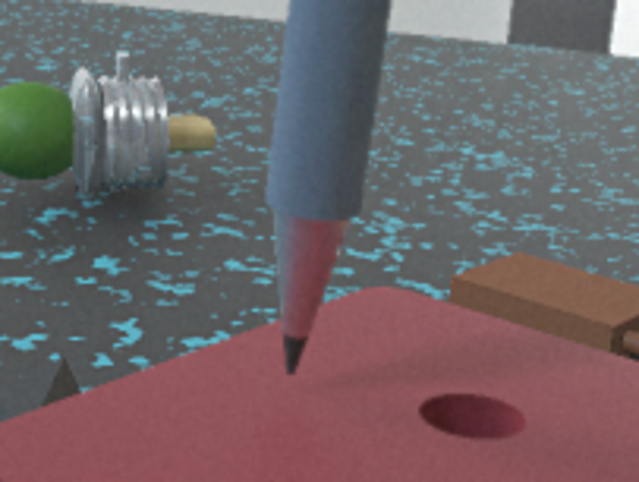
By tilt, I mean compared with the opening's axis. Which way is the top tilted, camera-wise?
Toward the camera.

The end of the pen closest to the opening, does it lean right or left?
It leans left.

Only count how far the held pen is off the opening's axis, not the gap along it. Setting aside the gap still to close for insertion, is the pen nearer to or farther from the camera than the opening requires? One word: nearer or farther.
farther

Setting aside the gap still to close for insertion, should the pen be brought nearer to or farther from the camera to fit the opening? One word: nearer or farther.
nearer

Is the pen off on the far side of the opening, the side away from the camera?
Yes

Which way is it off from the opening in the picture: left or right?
Left

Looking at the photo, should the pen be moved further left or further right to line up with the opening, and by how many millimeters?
Further right, 21.2 mm

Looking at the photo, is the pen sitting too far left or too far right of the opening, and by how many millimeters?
Too far left, 21.2 mm
